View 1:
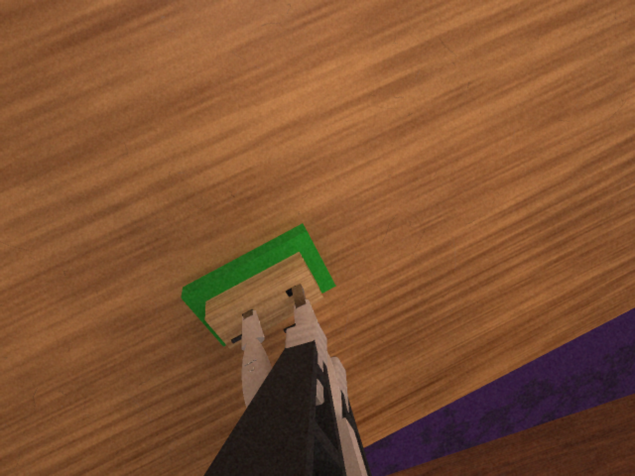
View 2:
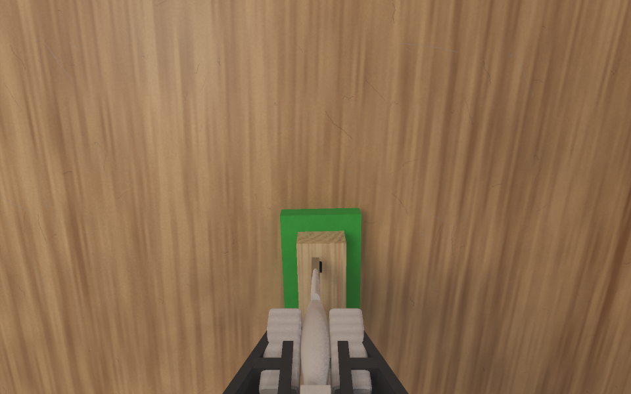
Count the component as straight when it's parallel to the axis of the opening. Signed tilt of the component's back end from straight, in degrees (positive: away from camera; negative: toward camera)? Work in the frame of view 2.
+4°
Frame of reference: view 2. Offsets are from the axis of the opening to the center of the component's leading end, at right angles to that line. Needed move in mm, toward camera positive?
-2 mm
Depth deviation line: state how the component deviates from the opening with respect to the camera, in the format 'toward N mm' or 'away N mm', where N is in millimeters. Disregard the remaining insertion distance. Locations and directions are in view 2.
toward 2 mm
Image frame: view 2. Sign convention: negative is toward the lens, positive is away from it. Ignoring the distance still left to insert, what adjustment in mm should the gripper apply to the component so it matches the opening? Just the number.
2
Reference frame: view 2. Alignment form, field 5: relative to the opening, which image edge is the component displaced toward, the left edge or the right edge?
Left edge
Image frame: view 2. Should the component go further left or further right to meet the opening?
right
